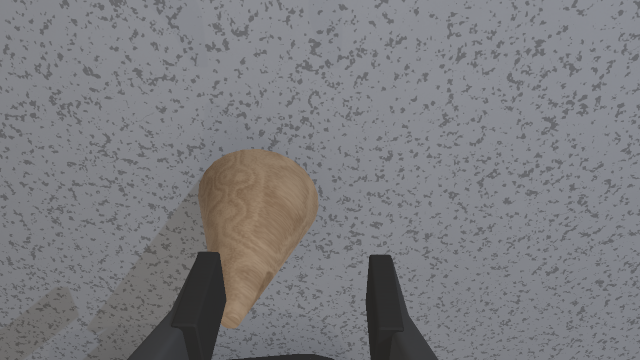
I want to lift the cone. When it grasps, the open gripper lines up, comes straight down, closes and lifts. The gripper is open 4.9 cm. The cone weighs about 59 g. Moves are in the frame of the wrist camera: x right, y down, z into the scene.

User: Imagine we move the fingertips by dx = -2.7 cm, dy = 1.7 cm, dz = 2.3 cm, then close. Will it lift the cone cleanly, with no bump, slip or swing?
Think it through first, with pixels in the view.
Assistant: Open fingertips: (166, 307) and (291, 310)
Their height above the table: 7.5 cm
Way in: clear.
The fingers overlap it by 0.6 cm from their tips.
Width at the pads: 1.1 cm
Once gripped, the pads press on it about 20° from head-on.
Weight: about 59 g
Center of mass: (252, 228), 0.0 cm horizontally from the middle of where it's gripped
The pads can hold that.
Answer: Yes

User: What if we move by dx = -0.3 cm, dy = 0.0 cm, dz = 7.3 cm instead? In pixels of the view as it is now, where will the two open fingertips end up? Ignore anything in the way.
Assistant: (248, 245) and (346, 247)

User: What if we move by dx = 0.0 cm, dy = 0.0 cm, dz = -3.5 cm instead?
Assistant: (195, 305) and (381, 309)

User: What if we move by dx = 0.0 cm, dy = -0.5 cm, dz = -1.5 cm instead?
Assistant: (213, 272) and (372, 275)

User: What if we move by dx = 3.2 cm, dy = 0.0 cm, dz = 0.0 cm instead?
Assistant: (318, 277) and (461, 279)

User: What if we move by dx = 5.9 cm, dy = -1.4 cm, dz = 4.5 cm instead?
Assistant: (378, 224) and (490, 225)

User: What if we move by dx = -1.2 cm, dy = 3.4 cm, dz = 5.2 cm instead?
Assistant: (222, 327) and (329, 329)

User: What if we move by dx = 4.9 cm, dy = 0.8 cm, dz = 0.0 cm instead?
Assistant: (367, 301) and (511, 303)
